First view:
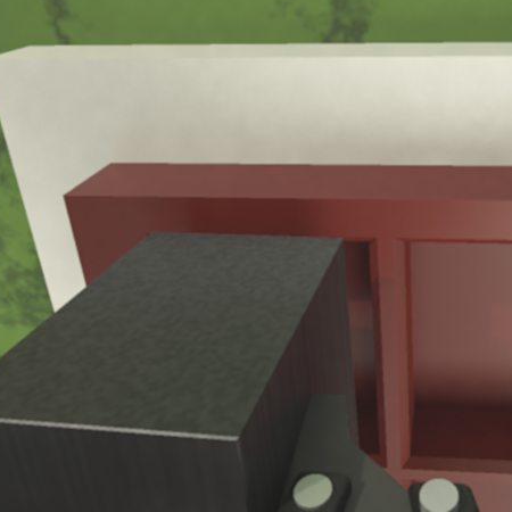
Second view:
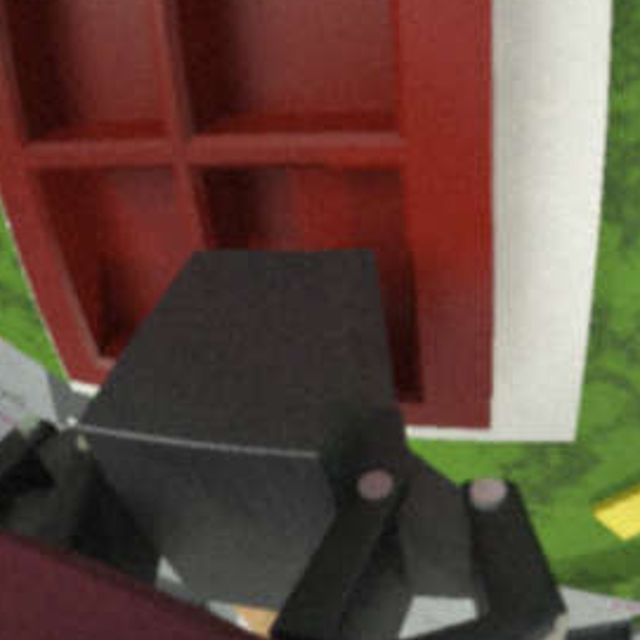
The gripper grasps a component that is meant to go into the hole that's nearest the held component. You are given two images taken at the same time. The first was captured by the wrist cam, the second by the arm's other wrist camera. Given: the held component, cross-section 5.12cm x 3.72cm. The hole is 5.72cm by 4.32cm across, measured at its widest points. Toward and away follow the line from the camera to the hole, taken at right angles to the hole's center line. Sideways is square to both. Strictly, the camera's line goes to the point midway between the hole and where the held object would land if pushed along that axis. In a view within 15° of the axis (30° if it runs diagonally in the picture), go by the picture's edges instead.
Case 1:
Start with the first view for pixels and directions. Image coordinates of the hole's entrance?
(275,359)
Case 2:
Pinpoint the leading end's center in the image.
(261,349)
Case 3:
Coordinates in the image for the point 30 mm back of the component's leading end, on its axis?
(192,469)
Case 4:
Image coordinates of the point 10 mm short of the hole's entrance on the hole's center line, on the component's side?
(262,391)
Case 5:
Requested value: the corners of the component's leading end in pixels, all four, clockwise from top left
(152,231), (343,237), (359,456), (193,443)
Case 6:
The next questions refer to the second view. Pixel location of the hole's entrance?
(310,294)
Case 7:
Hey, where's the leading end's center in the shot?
(303,351)
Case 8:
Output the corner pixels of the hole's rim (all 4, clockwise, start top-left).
(196,172), (397,171), (416,398), (248,384)
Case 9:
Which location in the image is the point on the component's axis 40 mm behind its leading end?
(253,503)
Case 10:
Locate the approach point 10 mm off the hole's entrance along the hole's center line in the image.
(296,321)
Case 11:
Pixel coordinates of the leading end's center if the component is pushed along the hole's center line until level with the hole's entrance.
(314,328)
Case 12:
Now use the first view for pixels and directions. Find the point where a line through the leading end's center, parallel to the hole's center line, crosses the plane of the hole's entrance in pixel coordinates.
(273,324)
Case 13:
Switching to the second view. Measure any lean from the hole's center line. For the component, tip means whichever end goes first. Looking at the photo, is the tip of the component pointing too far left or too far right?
It's pointing too far left.
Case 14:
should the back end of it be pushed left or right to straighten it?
left
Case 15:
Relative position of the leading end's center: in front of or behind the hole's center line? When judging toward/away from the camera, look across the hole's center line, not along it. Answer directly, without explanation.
Behind
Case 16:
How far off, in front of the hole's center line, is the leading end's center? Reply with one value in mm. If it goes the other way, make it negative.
-8
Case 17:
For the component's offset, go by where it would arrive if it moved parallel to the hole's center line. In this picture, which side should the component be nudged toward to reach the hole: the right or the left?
It should be nudged toward the left.
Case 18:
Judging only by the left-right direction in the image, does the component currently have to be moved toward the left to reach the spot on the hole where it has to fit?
Yes
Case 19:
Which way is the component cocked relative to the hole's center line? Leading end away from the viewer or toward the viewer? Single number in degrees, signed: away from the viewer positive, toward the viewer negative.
0
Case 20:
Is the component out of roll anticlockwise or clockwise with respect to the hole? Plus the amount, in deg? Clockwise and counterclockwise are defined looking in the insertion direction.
Anticlockwise, 1°
